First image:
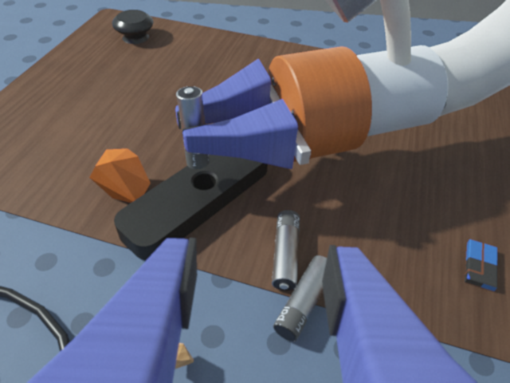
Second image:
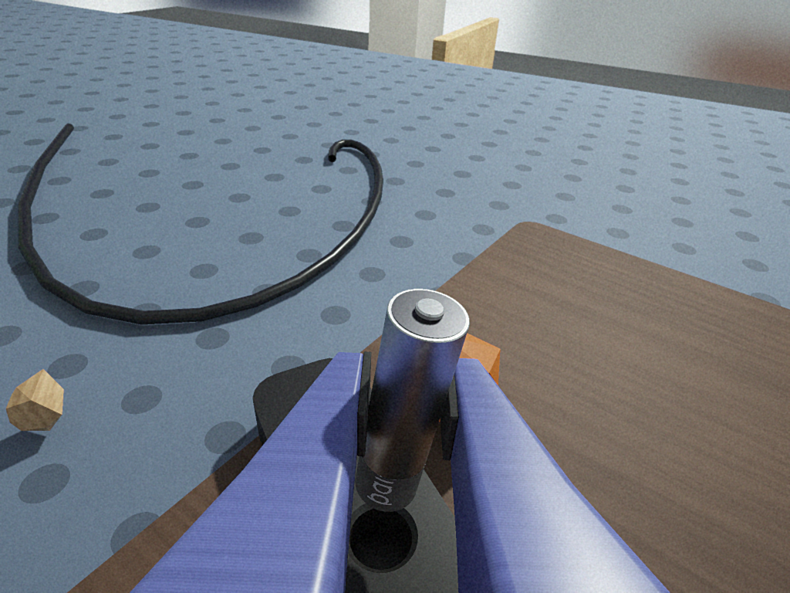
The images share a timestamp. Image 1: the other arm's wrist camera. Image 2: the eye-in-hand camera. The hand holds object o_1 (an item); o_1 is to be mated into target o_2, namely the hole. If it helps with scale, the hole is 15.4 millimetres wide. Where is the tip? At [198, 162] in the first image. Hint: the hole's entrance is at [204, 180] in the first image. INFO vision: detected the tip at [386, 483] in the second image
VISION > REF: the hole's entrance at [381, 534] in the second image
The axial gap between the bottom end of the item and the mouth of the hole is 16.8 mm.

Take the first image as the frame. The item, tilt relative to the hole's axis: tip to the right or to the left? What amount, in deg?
1° right
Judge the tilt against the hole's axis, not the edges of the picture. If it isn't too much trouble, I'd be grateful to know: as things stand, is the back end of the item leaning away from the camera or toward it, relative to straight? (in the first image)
Away
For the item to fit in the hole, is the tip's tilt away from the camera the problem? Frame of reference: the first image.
No
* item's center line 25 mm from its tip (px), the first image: [193, 129]
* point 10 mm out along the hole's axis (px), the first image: [203, 169]
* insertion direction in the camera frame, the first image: [-0.03, 0.67, 0.74]
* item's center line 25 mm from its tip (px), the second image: [404, 410]
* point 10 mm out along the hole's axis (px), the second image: [382, 511]
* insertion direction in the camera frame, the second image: [-0.06, 0.80, 0.59]
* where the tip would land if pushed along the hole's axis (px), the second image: [383, 522]
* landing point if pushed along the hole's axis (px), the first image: [199, 180]
